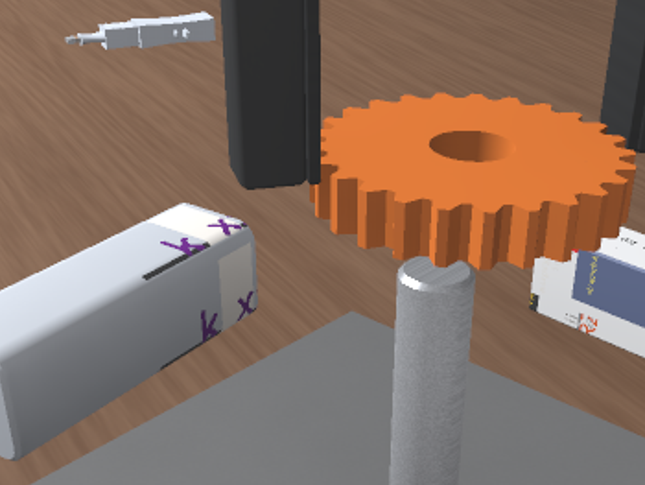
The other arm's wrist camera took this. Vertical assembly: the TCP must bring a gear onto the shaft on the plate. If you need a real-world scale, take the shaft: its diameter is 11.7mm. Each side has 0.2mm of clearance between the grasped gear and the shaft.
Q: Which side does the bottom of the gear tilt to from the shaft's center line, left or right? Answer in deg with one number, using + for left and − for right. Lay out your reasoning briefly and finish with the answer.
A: Bottom at [468, 198]
10 mm back along its center line: [473, 129]
If it were straight, that would be at [473, 129]
The difference has a component of 0.0 px left
At about 7.29 px/mm, that's 0.0 / 7.29 = 0.0 mm
Its top leans asin(0.0 / 10) = 0° that way
So: 0
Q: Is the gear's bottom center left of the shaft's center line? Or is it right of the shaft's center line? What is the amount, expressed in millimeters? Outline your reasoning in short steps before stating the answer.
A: Bottom at [468, 198], shaft at [436, 269]
Gap along the axis ≈ 11.6 mm
Pushed straight on, it lands at [462, 272]
Its miss has a component of 26.0 px right
Scale that way ≈ 6.72 px/mm
Offset = 26.0 / 6.72 = 3.9 mm
So: Right, 3.9 mm
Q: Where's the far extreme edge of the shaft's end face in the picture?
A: [438, 254]
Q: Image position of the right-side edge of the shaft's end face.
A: [470, 271]
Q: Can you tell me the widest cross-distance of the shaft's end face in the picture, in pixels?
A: 67 px
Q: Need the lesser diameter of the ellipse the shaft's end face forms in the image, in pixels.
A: 30 px
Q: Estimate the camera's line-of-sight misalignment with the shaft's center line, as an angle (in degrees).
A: 64 degrees
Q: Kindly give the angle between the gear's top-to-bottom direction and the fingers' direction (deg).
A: 0 degrees
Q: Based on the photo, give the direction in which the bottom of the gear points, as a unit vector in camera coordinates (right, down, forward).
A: [-0.04, 0.81, 0.58]
